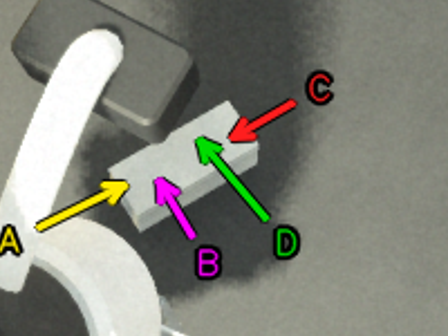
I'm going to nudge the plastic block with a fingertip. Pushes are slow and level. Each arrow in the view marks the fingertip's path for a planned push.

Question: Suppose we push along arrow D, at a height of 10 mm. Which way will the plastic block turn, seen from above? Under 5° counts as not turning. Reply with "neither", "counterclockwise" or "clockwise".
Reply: counterclockwise
